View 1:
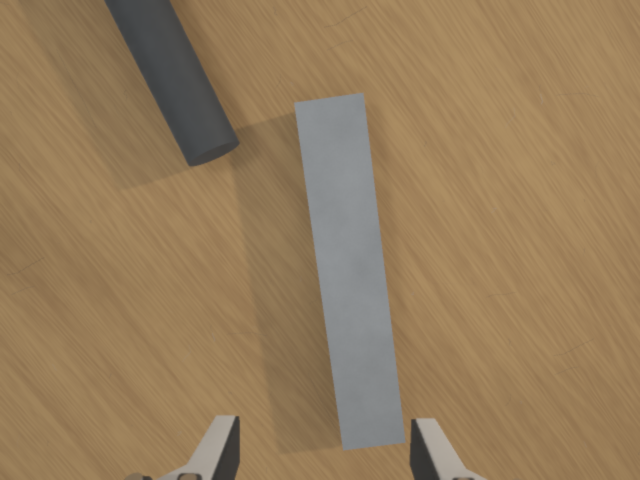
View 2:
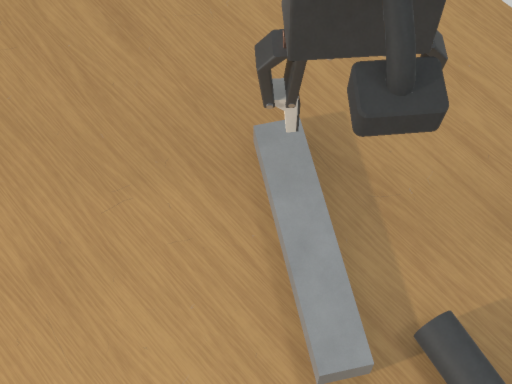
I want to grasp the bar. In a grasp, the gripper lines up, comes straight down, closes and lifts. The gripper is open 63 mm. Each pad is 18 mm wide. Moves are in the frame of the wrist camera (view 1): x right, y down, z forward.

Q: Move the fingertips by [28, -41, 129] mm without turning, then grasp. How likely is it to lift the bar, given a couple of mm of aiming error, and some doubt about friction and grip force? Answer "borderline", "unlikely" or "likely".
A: borderline

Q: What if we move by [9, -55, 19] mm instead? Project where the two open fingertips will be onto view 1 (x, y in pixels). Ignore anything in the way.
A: [269, 284] and [420, 286]

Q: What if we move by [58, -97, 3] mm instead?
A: [394, 179] and [561, 181]
